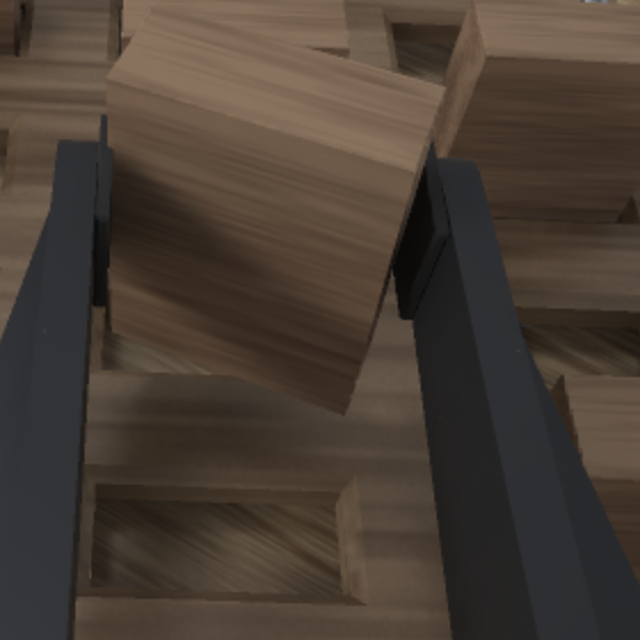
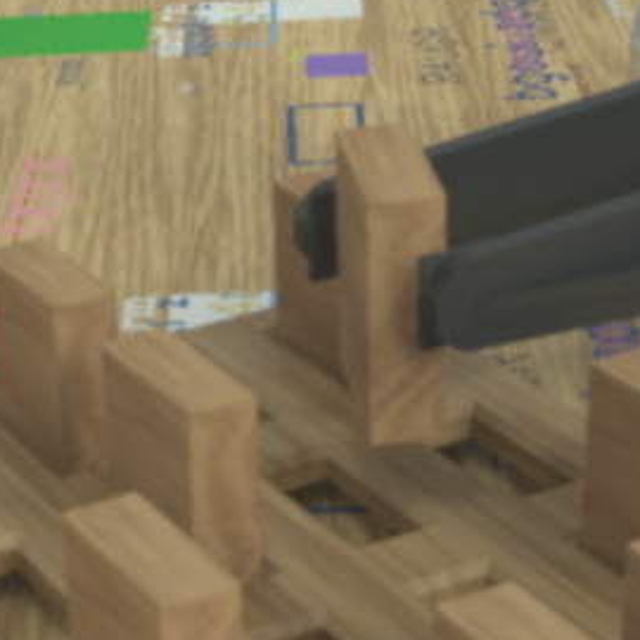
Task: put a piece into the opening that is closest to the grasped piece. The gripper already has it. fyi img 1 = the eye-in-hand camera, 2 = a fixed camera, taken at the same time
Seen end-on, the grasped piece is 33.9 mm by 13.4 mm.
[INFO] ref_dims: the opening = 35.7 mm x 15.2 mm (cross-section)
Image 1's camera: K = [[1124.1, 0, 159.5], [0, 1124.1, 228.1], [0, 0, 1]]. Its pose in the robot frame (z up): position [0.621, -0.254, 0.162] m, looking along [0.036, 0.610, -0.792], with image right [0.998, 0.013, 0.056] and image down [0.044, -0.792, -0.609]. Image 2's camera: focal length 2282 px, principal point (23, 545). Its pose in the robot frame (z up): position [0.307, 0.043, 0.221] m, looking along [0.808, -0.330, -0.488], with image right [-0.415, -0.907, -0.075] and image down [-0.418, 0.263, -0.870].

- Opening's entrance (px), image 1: (216, 326)
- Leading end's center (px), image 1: (242, 336)
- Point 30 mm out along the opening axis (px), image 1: (237, 207)
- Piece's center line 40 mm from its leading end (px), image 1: (269, 135)
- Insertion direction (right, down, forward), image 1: [-0.06, 0.61, 0.79]
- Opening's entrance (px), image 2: (342, 493)
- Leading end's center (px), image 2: (389, 398)
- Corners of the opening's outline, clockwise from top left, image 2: (260, 466), (327, 447), (428, 521), (357, 542)
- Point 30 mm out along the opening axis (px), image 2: (340, 349)
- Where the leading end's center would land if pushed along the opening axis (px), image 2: (389, 474)
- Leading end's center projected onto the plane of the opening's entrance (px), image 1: (230, 392)
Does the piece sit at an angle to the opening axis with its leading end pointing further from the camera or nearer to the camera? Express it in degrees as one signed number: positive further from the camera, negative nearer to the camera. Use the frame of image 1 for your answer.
-2
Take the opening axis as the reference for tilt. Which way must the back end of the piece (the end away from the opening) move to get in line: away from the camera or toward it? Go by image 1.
Toward it
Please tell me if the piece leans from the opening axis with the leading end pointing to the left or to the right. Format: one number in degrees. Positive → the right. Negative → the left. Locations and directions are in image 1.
2
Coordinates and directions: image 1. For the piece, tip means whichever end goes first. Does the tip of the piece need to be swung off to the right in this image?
No.
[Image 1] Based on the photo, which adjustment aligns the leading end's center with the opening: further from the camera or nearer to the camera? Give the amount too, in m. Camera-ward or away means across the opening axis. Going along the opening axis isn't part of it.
Further, 0.0112 m
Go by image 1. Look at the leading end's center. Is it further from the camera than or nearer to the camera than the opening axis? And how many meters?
Nearer, 0.0112 m
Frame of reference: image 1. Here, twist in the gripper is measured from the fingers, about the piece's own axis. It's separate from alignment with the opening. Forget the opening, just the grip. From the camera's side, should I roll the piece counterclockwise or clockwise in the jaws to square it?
counterclockwise
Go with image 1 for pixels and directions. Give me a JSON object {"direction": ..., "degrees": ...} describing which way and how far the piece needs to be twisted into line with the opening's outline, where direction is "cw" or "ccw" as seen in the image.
{"direction": "ccw", "degrees": 22}
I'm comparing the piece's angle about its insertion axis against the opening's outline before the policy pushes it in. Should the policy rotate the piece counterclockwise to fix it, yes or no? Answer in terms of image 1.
Yes.
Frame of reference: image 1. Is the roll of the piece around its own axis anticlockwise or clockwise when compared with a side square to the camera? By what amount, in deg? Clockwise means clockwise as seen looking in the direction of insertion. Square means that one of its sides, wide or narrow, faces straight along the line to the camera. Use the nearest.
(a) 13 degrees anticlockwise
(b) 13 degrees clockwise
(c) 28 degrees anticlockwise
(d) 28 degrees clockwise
b
